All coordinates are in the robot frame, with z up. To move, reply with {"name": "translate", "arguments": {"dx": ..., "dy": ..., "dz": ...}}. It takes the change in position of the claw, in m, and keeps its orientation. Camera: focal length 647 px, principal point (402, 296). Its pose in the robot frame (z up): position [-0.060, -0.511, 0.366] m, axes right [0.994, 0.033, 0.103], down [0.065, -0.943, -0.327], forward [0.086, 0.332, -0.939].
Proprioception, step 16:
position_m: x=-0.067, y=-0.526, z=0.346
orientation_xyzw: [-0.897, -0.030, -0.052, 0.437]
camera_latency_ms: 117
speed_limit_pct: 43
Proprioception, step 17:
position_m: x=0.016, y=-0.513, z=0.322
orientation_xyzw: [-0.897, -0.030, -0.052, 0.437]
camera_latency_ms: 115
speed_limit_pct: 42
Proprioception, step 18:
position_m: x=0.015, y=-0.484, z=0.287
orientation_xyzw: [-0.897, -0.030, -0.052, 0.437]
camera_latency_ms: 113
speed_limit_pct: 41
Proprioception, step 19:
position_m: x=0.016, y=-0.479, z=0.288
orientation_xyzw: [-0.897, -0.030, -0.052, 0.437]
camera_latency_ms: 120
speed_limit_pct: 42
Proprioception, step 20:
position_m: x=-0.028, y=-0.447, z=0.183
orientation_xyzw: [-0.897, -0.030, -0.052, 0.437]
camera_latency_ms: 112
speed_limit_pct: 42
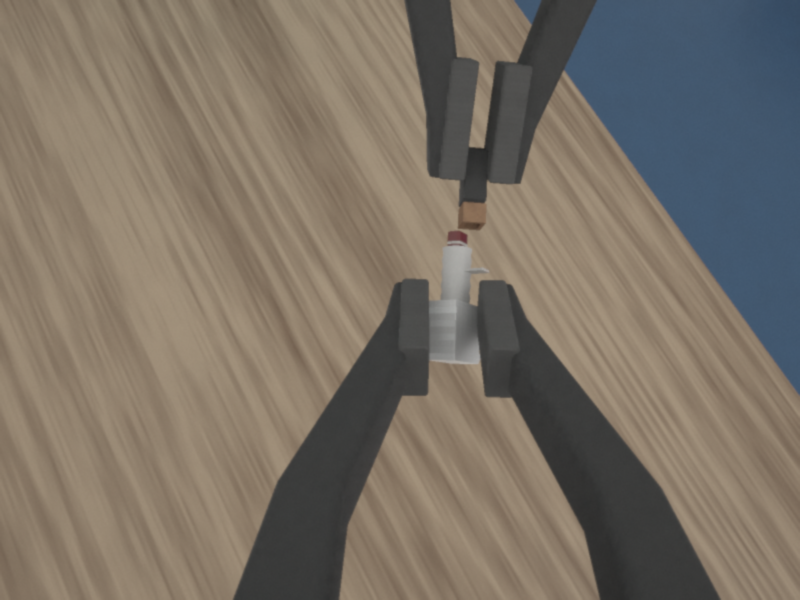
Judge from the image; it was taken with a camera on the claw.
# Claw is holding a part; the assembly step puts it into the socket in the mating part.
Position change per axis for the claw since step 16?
x=0.039, y=0.079, z=-0.163

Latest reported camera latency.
112 ms

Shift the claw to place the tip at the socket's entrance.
{"name": "translate", "arguments": {"dx": 0.004, "dy": 0.003, "dz": 0.000}}
